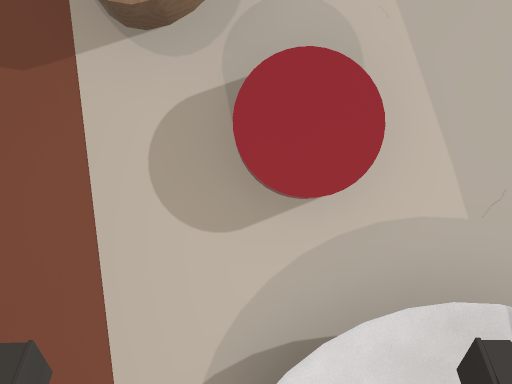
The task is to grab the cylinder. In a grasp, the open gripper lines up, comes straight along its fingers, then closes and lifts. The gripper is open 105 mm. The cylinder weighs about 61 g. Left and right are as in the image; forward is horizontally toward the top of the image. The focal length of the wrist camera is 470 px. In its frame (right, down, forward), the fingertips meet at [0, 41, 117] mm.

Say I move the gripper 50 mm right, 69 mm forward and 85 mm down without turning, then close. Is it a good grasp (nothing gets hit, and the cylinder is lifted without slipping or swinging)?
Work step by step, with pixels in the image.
Open fingertips: [249, 135] and [489, 134]
Their height above the table: 16 mm
Way in: a finger hits the cylinder at [248, 167].
Answer: No

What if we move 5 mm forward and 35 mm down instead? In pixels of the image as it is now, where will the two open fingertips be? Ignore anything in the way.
[92, 305] and [416, 303]

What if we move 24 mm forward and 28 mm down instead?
[85, 248] and [423, 247]

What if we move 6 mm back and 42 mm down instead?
[99, 334] and [409, 332]

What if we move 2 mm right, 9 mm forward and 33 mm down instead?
[98, 295] and [425, 294]

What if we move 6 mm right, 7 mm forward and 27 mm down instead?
[104, 304] and [445, 302]

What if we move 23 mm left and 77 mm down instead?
[72, 298] and [326, 296]
